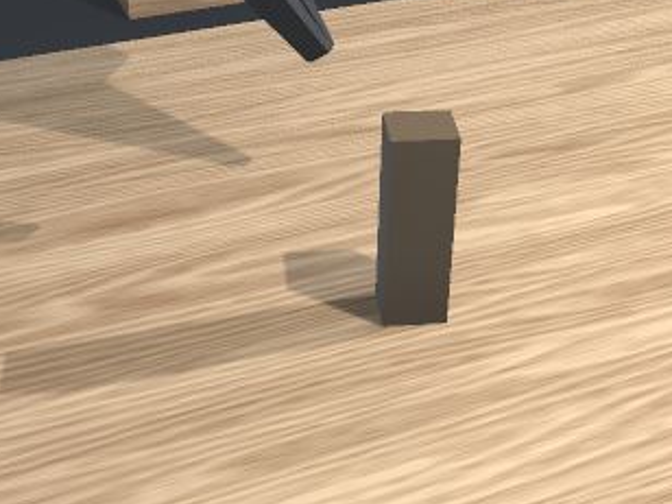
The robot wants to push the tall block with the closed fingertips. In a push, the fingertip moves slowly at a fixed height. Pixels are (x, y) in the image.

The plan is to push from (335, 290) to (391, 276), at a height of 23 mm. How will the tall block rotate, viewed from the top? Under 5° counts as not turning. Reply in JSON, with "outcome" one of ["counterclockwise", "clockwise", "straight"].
{"outcome": "straight"}
